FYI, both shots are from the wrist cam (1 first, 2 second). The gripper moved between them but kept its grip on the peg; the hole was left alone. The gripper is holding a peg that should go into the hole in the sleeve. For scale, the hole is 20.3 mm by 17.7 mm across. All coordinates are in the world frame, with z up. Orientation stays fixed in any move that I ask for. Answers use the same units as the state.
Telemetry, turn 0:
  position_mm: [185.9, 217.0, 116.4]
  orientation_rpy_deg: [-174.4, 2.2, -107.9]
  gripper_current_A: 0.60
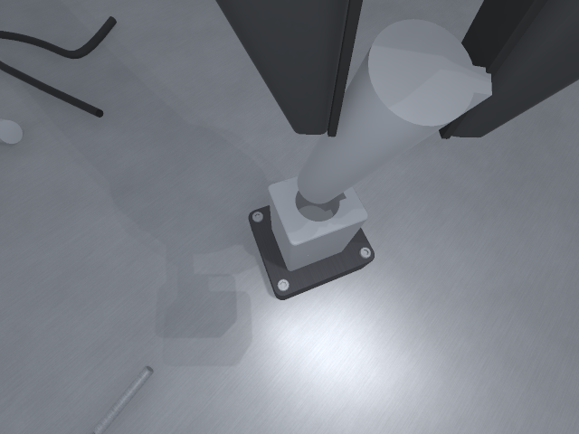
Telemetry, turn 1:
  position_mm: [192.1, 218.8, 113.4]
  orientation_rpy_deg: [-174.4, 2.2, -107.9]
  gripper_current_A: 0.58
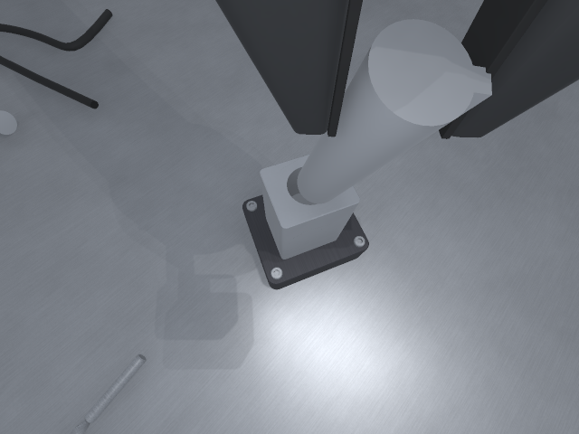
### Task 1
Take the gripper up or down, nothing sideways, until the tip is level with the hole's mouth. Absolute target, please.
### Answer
[192.1, 218.8, 107.9]

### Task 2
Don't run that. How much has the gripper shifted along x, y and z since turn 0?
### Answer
[6.2, 1.8, -3.0]

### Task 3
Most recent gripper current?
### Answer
0.58 A
